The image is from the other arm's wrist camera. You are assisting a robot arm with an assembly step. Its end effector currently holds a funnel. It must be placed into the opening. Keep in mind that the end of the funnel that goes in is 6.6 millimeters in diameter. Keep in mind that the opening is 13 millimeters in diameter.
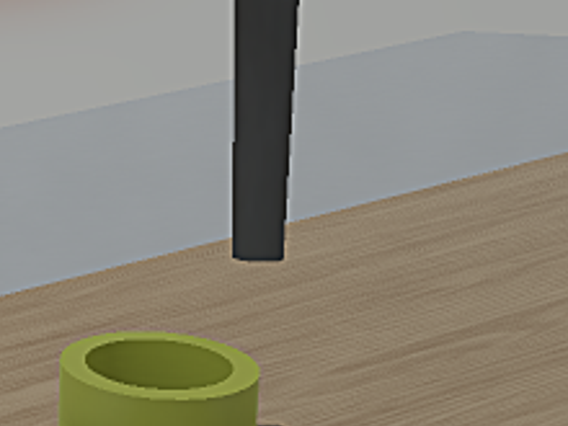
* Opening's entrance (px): [158, 363]
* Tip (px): [257, 258]
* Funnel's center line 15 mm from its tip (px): [262, 119]
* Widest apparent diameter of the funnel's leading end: 51 px
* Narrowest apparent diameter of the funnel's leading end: 8 px
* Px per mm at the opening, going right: 11.5
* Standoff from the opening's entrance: 2.1 mm
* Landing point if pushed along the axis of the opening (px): [256, 277]
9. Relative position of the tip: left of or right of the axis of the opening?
Right
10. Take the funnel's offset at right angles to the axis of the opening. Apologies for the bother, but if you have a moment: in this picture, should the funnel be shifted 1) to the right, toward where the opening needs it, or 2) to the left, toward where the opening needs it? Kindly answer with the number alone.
2
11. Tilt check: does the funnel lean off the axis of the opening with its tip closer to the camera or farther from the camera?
Closer
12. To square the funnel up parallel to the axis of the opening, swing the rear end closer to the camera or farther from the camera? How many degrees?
6° closer
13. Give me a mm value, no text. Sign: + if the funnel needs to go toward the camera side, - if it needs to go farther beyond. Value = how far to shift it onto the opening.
29.5
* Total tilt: 6°
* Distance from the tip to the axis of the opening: 30.8 mm
